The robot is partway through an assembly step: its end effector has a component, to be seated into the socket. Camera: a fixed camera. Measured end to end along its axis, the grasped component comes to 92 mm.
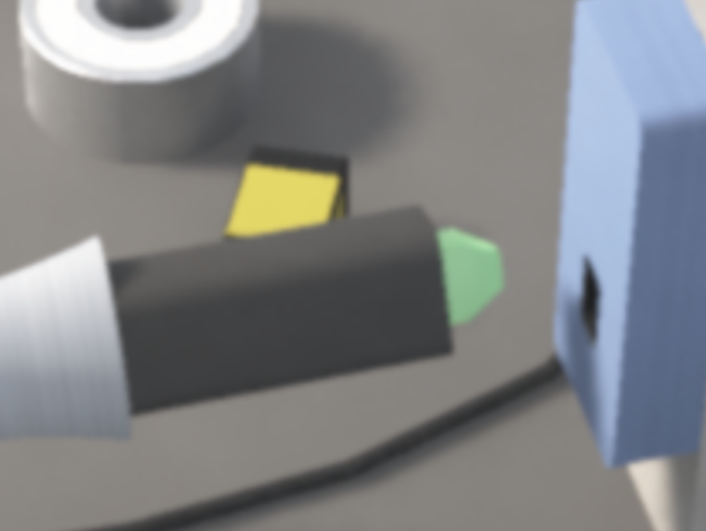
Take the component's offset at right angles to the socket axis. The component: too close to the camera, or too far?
Too far

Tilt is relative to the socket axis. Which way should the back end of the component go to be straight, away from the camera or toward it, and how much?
Toward the camera, 3 degrees.

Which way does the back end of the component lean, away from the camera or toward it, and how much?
Away from the camera, 3 degrees.

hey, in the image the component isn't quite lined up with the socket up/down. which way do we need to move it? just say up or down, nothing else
down

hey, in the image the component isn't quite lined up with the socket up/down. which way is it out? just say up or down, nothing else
up
